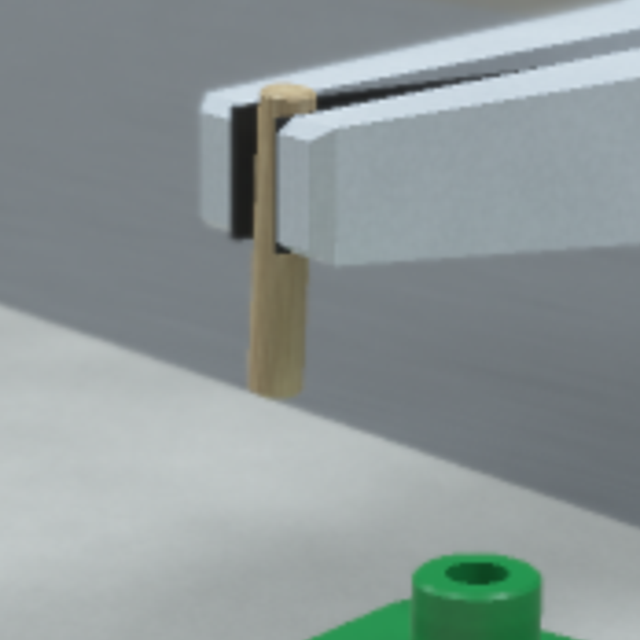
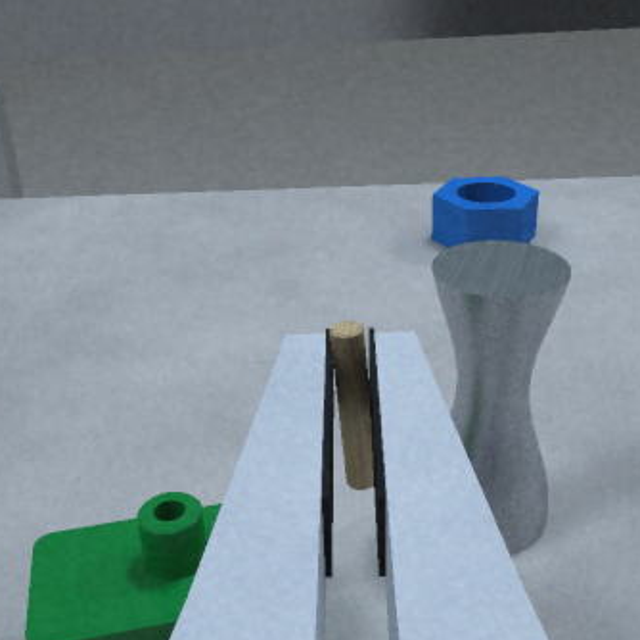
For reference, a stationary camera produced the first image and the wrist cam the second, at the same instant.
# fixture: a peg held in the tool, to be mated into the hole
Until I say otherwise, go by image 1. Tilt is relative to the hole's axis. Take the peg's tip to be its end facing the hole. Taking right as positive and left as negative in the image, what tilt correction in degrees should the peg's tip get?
2°

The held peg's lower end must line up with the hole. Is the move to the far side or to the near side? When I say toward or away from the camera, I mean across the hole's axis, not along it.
near side

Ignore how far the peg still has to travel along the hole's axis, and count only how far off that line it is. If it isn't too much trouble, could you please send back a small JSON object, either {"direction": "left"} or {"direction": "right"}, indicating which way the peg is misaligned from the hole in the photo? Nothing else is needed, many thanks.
{"direction": "left"}

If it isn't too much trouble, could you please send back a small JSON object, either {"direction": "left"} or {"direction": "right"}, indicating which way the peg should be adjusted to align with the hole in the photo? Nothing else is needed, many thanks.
{"direction": "right"}

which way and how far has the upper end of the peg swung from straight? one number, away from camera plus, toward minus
-3°

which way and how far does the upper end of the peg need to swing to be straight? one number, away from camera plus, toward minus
+3°
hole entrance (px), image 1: (477, 573)
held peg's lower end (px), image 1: (275, 391)
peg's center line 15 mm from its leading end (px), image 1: (282, 226)
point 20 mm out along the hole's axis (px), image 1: (482, 331)
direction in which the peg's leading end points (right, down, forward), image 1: [-0.08, 0.95, 0.30]
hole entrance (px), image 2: (169, 510)
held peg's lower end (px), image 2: (362, 481)
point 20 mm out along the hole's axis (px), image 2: (153, 406)
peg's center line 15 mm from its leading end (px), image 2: (353, 400)
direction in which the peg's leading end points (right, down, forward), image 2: [0.08, 0.87, 0.48]
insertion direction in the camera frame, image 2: [0.02, 0.88, 0.48]
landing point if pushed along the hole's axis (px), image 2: (362, 518)
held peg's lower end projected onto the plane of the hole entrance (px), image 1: (275, 470)
